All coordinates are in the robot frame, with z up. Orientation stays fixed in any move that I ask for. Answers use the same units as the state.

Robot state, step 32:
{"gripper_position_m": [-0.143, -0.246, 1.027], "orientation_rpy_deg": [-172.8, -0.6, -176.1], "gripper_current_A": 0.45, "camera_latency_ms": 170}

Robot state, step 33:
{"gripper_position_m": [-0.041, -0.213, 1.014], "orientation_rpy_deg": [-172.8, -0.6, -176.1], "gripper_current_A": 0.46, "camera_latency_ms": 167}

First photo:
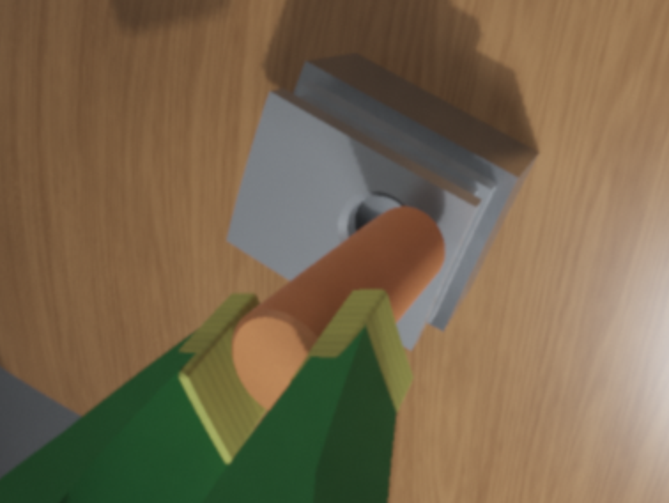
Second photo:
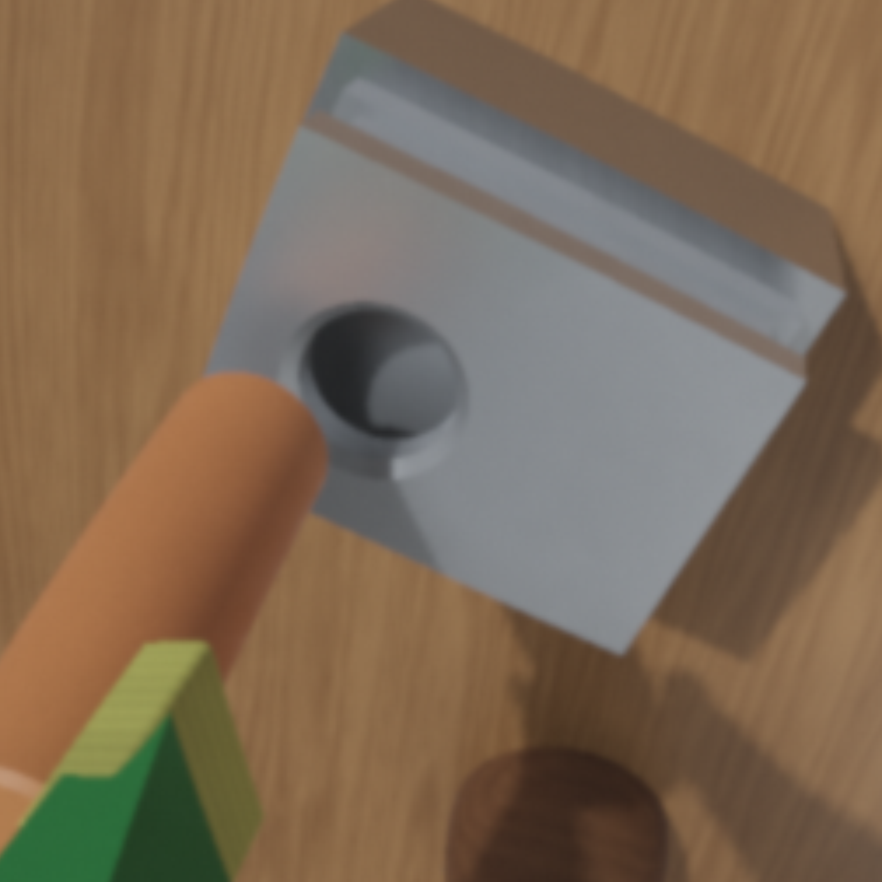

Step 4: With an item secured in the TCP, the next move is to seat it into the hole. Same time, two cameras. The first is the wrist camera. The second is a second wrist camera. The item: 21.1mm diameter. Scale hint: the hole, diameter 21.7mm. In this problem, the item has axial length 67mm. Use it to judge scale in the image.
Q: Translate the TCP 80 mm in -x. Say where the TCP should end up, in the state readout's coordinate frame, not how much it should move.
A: [-0.121, -0.213, 1.014]
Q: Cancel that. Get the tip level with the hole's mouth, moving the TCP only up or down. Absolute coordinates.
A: [-0.041, -0.213, 1.003]
